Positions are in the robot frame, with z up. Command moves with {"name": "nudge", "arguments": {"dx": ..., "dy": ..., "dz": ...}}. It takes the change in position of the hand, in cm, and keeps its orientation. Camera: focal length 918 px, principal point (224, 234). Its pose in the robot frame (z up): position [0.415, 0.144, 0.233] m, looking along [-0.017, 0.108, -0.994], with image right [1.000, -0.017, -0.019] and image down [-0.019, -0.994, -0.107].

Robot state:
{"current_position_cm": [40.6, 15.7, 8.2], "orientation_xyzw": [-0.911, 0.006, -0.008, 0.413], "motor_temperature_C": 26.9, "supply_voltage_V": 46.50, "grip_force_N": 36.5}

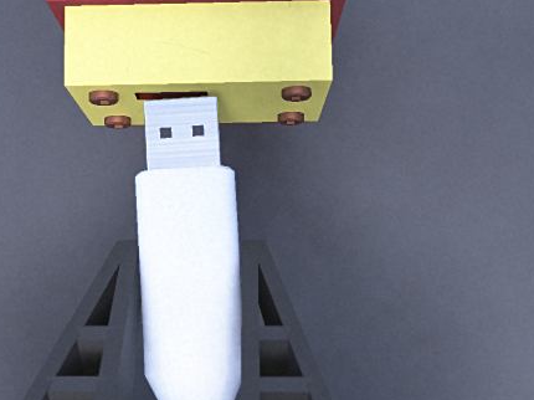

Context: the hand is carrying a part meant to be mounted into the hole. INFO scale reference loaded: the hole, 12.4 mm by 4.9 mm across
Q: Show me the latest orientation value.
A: [-0.911, 0.006, -0.008, 0.413]

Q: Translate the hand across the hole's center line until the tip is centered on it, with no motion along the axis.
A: {"name": "nudge", "arguments": {"dx": -0.2, "dy": 0.0, "dz": -0.4}}
